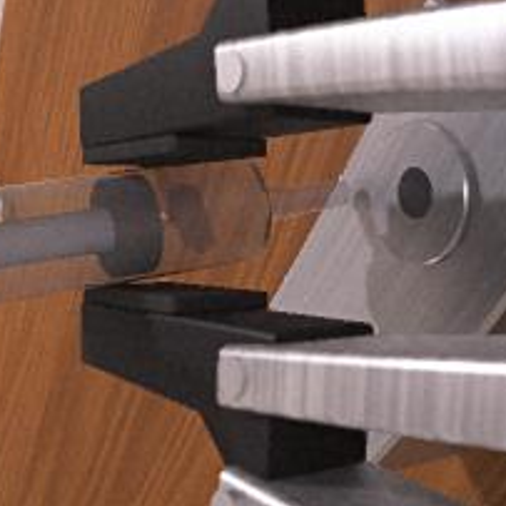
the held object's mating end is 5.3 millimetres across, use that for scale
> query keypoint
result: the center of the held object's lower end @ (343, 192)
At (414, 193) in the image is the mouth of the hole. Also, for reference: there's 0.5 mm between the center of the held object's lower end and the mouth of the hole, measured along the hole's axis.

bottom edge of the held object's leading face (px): (345, 205)
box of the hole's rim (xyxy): [397, 167, 432, 218]
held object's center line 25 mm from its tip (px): (213, 212)
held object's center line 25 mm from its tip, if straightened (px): (221, 196)
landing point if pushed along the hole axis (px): (345, 192)
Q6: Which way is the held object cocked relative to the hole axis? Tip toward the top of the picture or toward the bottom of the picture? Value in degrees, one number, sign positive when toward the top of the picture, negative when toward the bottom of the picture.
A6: 5.5
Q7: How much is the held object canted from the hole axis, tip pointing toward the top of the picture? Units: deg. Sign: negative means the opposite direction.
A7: 5.5
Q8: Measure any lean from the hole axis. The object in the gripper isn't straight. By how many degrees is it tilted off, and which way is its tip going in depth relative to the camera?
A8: 7.1°, tip toward the camera
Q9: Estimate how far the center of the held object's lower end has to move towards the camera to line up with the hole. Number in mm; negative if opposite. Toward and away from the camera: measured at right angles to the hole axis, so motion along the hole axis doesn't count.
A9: 16.4
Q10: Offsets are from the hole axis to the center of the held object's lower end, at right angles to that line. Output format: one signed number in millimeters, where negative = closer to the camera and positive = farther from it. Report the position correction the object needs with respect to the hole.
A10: -16.4
